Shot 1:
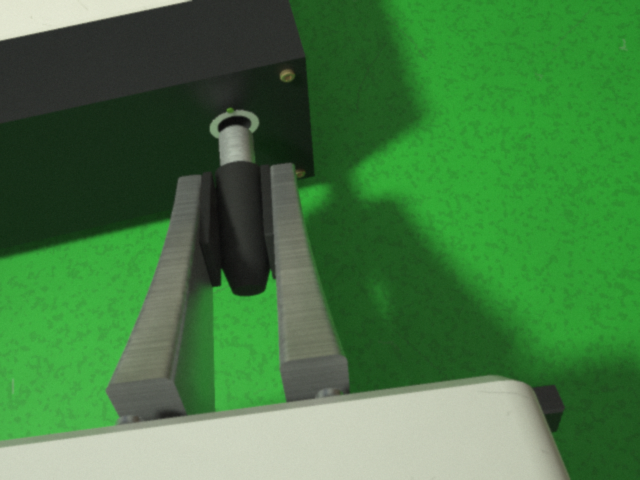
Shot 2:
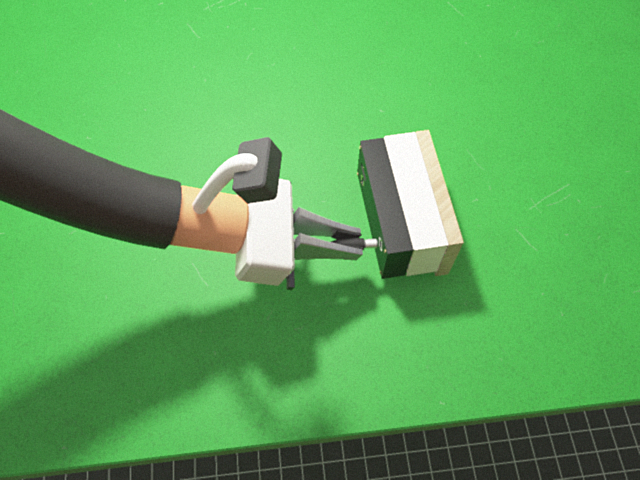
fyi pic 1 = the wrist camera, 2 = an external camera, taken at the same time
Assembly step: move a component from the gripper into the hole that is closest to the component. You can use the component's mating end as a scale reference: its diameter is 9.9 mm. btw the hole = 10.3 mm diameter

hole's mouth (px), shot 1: (234, 125)
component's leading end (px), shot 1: (235, 132)
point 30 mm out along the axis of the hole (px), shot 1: (254, 213)
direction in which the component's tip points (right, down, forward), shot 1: [-0.13, -0.91, 0.40]
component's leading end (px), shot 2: (377, 243)
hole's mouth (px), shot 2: (380, 244)
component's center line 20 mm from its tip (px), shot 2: (358, 244)
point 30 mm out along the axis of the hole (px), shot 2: (352, 248)
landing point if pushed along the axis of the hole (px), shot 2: (380, 243)
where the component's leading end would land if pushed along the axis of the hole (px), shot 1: (232, 121)
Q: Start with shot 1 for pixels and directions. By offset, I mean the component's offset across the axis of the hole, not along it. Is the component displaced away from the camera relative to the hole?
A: No
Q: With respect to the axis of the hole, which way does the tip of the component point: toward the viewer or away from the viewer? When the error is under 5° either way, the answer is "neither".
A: neither
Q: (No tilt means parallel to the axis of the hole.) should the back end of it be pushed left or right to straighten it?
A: right
